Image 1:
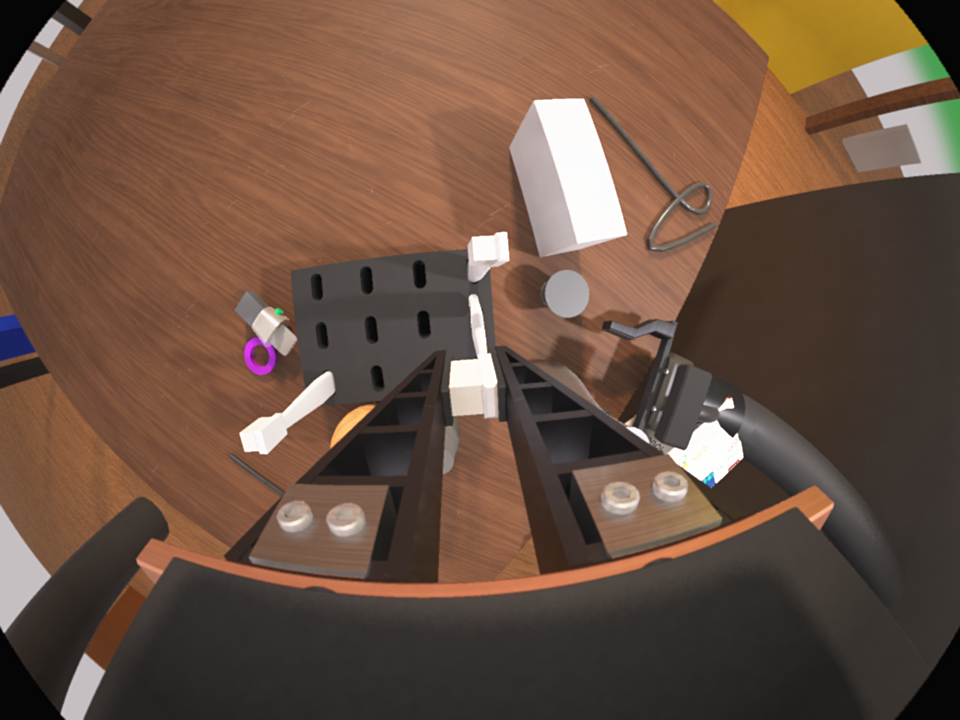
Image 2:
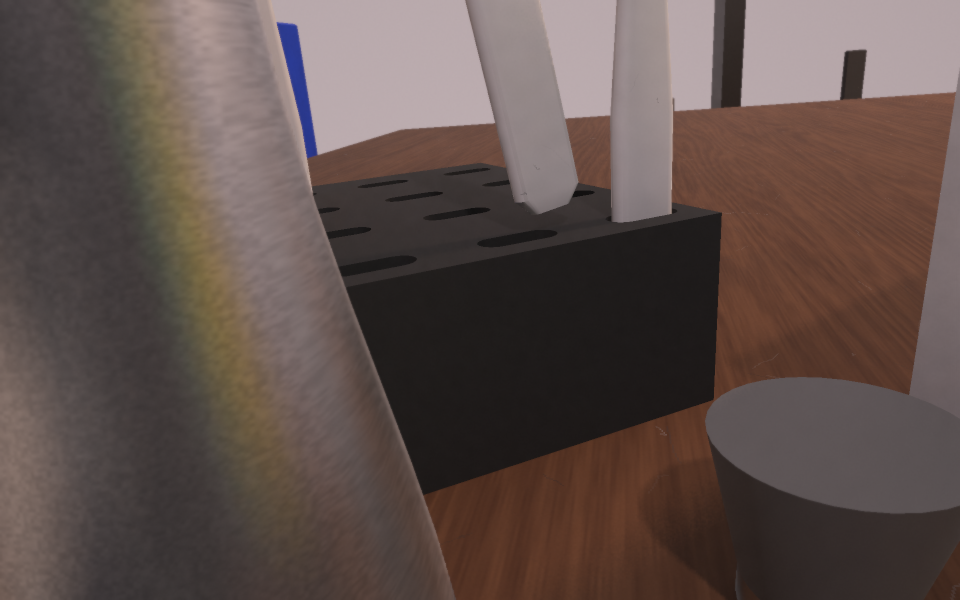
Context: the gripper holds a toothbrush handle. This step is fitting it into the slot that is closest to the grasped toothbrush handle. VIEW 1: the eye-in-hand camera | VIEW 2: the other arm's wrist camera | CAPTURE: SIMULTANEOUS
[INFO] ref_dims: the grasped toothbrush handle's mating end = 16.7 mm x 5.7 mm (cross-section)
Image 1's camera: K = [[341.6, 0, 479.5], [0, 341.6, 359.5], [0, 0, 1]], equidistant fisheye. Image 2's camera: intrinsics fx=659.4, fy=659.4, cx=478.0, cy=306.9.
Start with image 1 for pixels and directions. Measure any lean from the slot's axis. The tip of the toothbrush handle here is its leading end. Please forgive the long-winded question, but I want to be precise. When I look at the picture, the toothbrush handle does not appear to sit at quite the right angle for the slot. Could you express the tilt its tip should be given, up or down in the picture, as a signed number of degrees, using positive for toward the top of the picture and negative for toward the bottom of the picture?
-9.3°

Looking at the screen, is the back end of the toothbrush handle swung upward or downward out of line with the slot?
downward

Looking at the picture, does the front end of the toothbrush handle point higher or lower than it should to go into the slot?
higher

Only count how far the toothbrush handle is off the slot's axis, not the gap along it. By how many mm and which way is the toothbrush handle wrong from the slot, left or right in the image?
2.9 mm left

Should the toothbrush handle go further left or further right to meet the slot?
right

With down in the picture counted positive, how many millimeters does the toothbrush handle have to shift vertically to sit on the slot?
9.9 mm

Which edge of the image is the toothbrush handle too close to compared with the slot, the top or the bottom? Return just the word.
top

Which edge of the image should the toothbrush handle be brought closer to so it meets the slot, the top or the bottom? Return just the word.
bottom

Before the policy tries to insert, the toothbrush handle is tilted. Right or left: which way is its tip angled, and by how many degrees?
Right, 4.0 degrees

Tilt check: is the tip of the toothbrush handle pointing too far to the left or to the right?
right

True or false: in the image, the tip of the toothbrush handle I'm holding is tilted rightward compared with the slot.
True
